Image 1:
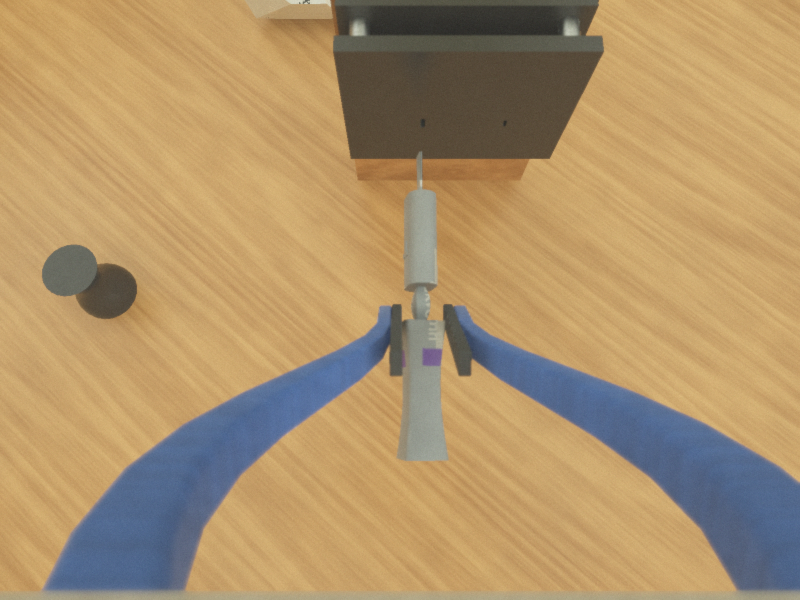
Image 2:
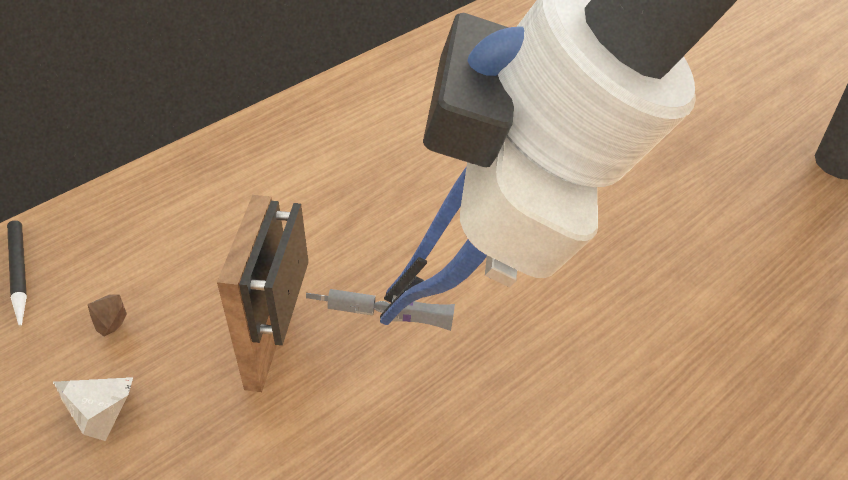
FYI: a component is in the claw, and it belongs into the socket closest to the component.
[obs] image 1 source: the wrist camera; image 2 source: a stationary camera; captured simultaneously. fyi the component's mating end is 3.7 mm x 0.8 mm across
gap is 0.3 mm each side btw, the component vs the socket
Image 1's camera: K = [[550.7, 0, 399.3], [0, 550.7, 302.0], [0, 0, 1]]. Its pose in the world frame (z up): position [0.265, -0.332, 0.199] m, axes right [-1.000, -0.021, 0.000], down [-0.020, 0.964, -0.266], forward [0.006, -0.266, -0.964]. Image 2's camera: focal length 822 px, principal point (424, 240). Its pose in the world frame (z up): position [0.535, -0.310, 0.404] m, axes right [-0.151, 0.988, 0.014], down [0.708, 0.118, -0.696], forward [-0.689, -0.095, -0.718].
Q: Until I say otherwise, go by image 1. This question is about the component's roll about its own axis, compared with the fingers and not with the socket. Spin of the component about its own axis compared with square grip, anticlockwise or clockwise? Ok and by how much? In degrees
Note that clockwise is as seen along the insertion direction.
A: Hard to tell from this view: probably between 26 deg clockwise and 4 deg anticlockwise. I'd look again from closer, or from another side.

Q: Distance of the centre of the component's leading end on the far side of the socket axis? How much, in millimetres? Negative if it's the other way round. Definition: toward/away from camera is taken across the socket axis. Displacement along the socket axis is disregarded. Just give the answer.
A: 0

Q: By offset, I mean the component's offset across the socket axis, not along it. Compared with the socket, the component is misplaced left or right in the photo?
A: Left

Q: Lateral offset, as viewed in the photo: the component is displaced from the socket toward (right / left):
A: Left

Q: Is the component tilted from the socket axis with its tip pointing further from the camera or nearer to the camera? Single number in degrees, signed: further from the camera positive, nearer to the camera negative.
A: -4

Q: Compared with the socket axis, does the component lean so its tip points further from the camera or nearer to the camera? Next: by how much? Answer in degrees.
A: Nearer, 4 deg

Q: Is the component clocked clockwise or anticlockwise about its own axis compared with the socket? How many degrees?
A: Hard to tell from this view: probably between 26 deg clockwise and 5 deg anticlockwise. I'd look again from closer, or from another side.

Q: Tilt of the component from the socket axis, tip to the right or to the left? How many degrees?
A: 0 deg

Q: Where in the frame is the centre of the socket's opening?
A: (422, 123)

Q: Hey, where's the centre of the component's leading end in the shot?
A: (419, 154)

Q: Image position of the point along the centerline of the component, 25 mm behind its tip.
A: (420, 242)

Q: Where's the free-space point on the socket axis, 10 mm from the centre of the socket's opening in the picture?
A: (423, 155)

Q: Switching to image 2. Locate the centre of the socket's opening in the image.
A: (288, 292)

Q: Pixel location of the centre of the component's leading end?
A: (305, 295)

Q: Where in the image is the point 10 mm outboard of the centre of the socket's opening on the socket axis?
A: (306, 294)

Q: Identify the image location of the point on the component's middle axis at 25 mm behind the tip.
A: (351, 302)

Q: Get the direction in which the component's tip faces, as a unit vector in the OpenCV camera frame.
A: [-0.99, -0.15, 0.03]

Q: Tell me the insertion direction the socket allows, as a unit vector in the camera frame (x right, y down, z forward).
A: [-0.99, -0.10, 0.08]

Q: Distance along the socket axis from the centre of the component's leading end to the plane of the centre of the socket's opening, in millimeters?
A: 10 mm

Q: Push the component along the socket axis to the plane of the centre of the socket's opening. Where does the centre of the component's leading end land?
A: (288, 293)

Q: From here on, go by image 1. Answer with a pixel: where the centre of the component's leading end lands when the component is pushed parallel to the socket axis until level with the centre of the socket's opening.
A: (419, 122)

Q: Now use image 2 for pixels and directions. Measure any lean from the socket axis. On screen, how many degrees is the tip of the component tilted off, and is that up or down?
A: 2°, up

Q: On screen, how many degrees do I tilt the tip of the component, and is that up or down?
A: 2°, down
